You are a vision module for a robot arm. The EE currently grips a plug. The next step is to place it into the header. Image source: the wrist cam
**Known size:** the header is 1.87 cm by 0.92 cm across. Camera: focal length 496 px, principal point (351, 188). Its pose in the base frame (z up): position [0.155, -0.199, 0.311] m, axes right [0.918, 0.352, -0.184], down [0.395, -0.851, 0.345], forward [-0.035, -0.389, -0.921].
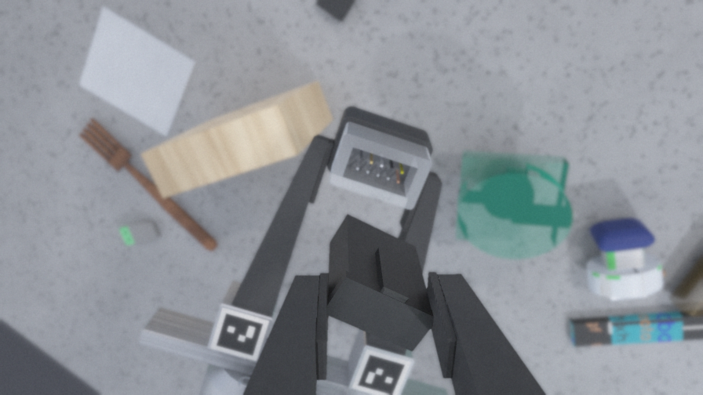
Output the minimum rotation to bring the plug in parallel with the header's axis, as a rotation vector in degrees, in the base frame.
[0, -4, 0]
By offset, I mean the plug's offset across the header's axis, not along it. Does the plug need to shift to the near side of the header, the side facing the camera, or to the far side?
near
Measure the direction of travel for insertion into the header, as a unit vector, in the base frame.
[-0.15, 0.00, -0.99]
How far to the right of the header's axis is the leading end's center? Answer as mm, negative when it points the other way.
-2.1
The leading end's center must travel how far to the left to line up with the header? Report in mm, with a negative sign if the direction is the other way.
-2.1
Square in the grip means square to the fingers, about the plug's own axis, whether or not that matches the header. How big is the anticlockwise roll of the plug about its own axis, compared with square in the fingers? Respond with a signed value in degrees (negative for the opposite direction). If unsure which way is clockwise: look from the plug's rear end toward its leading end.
-29
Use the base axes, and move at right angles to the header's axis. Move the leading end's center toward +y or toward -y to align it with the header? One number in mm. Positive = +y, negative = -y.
+7.0
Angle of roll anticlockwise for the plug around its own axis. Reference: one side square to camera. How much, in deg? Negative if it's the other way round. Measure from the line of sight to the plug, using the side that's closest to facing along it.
-36
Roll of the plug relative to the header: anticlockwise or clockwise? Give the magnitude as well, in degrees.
Clockwise, 11°
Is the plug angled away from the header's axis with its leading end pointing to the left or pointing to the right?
Left
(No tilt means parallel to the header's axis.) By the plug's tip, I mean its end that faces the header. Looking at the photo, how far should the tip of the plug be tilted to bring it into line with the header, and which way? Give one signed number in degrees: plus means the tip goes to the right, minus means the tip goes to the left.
3°
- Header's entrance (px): (379, 172)
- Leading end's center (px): (372, 243)
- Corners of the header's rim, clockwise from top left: (352, 147), (418, 168), (405, 197), (342, 177)
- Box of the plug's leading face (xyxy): [329, 212, 415, 272]
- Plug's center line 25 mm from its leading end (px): (380, 314)
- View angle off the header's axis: 22°
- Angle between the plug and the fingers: 0°
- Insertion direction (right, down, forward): [0.04, -0.40, 0.91]
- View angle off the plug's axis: 31°
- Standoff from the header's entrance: 26.9 mm
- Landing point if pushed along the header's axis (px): (372, 195)
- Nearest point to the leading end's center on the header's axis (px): (381, 217)
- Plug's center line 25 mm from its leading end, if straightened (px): (372, 312)
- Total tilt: 4°
